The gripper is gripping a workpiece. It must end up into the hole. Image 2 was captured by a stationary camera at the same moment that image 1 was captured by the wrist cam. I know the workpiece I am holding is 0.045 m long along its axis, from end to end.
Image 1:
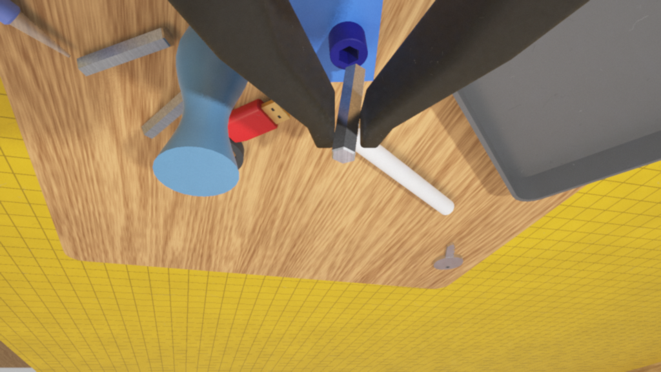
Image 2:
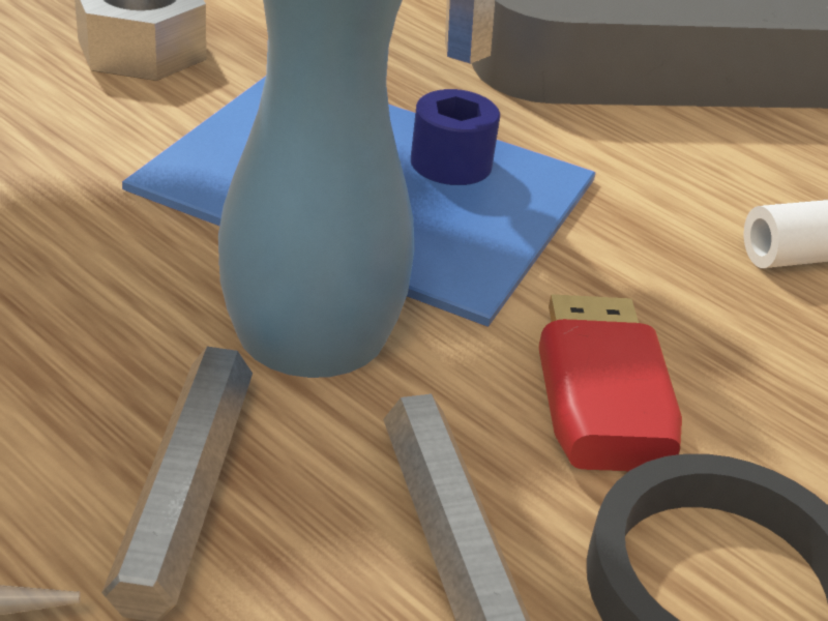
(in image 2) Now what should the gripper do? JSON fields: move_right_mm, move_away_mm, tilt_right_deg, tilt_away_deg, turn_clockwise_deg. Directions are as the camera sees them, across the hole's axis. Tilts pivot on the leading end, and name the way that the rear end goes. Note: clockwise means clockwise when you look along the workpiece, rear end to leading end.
{"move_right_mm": -0.2, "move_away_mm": -1.8, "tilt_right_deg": 3, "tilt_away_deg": 10, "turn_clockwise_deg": 1}
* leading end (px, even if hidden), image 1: (355, 71)
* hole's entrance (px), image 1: (348, 55)
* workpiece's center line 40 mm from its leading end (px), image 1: (344, 145)
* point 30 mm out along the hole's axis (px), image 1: (354, 104)
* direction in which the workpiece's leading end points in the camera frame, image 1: [0.13, -0.81, 0.58]
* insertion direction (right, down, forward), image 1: [-0.05, -0.81, 0.58]
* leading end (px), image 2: (467, 51)
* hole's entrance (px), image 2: (458, 108)
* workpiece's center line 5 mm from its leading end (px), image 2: (468, 28)
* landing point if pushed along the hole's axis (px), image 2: (460, 104)
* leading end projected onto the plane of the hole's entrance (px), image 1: (353, 54)
